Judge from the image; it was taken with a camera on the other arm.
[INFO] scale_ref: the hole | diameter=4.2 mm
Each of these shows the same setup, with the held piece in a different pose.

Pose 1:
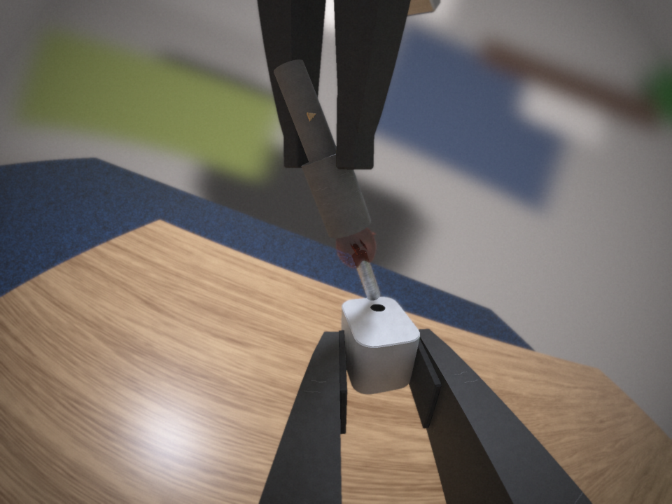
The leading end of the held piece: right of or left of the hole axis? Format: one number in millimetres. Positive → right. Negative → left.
-1.3

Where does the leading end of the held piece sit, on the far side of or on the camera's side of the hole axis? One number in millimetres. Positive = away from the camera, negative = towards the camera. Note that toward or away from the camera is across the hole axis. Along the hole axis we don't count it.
2.5
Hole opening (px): (377, 307)
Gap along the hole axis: 2.1 mm

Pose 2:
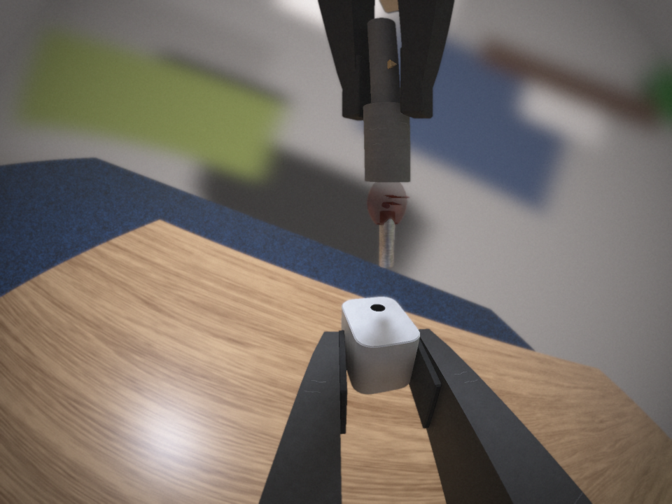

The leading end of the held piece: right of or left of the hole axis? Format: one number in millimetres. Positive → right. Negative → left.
1.2

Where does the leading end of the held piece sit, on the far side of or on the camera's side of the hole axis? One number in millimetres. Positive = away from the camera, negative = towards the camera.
0.7
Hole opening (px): (377, 307)
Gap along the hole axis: 12.4 mm
